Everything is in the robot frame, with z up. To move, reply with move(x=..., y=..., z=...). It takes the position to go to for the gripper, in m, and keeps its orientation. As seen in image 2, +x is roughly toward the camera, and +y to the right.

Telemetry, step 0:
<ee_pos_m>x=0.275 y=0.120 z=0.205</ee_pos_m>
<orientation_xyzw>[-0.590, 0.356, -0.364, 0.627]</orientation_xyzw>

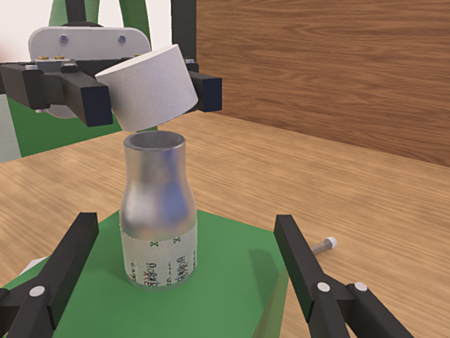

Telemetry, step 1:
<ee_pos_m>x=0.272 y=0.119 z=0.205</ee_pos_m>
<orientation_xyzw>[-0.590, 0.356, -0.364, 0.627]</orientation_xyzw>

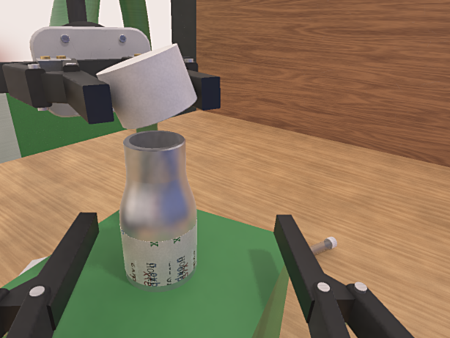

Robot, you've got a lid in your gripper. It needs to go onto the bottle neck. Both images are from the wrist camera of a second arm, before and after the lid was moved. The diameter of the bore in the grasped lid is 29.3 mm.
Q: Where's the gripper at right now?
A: x=0.272 y=0.119 z=0.205

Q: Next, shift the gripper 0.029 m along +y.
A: move(x=0.272, y=0.148, z=0.205)

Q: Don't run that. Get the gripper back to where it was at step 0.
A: move(x=0.275, y=0.120, z=0.205)
